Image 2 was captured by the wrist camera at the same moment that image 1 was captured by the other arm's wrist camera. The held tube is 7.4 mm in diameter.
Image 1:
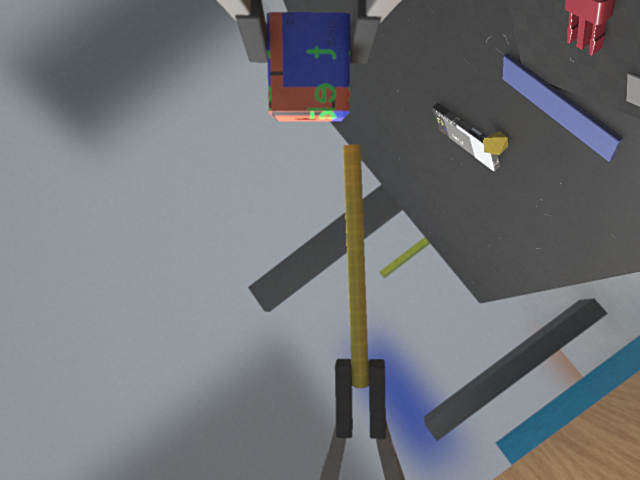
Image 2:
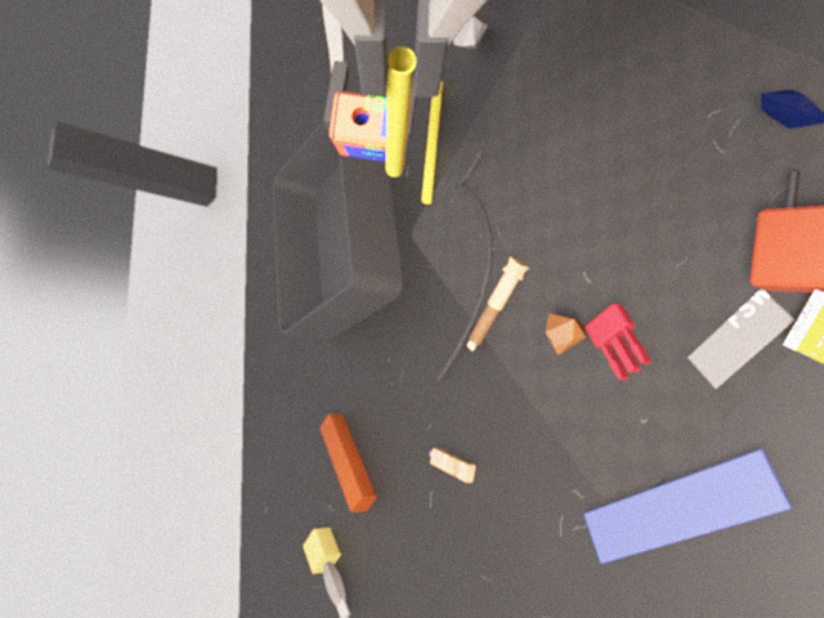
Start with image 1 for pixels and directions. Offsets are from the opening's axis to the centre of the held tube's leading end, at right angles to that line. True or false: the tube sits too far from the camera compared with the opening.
True
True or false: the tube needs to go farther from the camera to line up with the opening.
False
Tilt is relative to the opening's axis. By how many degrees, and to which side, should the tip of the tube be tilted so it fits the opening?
2.5° to the right
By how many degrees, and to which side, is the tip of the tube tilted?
2.5° to the left
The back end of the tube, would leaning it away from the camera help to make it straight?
Yes
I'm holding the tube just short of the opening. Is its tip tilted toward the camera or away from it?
Away from the camera.
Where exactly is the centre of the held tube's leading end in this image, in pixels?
[351, 145]
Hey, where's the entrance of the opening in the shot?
[305, 119]
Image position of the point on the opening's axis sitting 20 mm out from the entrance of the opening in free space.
[306, 175]
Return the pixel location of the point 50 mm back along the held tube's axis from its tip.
[356, 266]
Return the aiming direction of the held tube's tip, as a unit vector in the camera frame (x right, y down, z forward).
[-0.04, -1.00, -0.09]
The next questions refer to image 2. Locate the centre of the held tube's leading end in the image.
[394, 168]
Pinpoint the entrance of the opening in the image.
[360, 116]
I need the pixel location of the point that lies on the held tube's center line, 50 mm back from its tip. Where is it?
[397, 128]
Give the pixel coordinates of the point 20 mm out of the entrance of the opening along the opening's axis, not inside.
[355, 102]
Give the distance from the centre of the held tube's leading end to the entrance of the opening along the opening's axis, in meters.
0.0088 m
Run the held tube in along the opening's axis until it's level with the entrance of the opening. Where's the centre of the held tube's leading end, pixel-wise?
[395, 171]
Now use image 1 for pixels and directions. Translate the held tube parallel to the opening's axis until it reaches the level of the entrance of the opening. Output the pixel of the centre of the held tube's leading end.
[352, 123]
